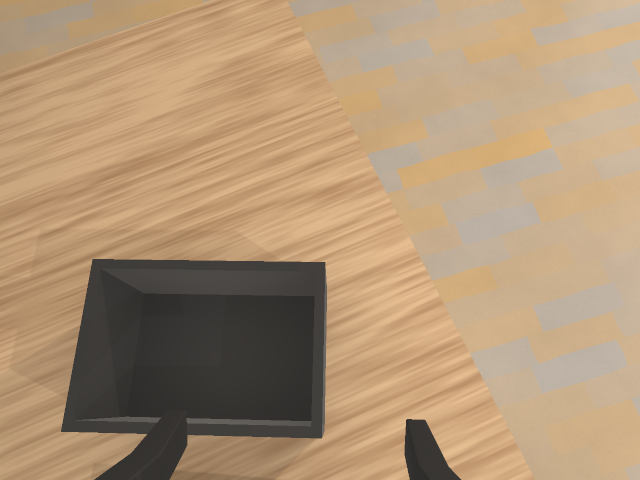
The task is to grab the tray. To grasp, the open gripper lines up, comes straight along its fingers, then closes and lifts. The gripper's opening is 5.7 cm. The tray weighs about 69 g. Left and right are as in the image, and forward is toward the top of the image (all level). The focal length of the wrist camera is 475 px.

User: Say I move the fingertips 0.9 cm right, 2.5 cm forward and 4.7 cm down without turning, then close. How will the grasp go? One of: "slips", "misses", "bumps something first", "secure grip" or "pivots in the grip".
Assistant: misses

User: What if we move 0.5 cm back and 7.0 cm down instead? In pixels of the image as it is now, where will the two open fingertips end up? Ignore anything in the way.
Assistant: [237, 432] and [380, 438]

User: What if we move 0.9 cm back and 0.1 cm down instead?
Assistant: [185, 463] and [406, 473]
